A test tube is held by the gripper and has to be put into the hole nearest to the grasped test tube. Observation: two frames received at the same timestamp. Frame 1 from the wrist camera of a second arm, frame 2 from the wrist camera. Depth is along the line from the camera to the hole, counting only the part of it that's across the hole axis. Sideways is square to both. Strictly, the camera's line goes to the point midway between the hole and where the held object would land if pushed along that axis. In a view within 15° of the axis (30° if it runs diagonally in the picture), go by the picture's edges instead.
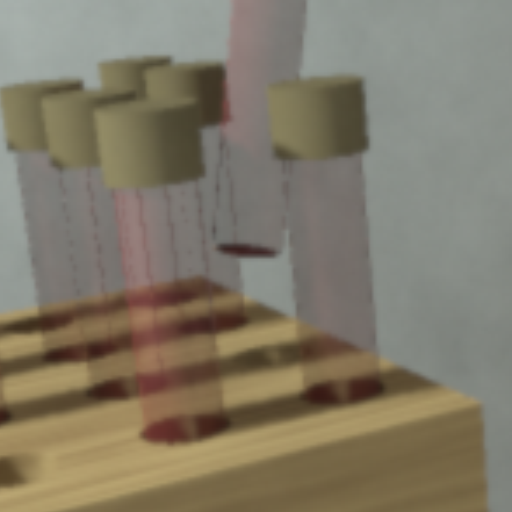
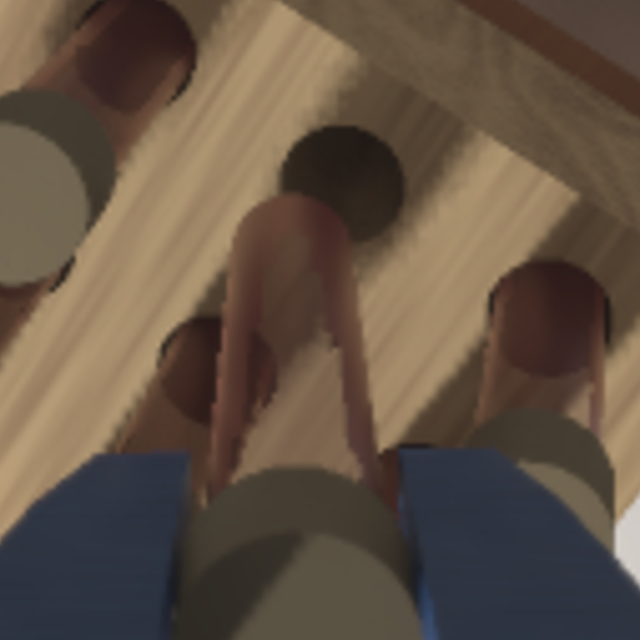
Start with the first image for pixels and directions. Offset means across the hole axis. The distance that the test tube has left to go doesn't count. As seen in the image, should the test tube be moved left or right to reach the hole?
Right
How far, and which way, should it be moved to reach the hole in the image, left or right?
3 mm right
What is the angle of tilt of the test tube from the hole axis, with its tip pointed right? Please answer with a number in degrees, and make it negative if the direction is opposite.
-11
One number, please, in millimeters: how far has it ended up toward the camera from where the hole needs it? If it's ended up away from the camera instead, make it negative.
-1 mm
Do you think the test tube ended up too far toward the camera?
No
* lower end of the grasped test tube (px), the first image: (247,250)
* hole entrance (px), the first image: (272,355)
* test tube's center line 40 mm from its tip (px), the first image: (265,51)
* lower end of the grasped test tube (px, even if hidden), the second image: (291,251)
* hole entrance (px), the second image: (341,185)
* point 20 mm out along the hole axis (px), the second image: (319,240)
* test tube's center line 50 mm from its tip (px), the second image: (293,391)
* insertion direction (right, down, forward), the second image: [0.15, -0.25, 0.96]
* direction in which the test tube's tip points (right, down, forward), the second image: [-0.01, -0.15, 0.99]
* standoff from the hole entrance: 22 mm
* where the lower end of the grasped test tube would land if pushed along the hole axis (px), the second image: (318,189)
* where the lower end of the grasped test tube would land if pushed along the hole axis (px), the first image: (258,354)
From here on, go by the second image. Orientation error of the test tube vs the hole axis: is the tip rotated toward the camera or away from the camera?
away
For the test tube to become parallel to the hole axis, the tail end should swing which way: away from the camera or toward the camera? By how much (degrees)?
away, 9°
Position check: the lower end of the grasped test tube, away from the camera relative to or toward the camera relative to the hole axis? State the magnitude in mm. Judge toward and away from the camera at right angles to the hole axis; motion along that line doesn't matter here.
away, 2 mm
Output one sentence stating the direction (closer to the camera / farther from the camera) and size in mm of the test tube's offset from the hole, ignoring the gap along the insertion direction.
The test tube is 2 mm farther from the camera.
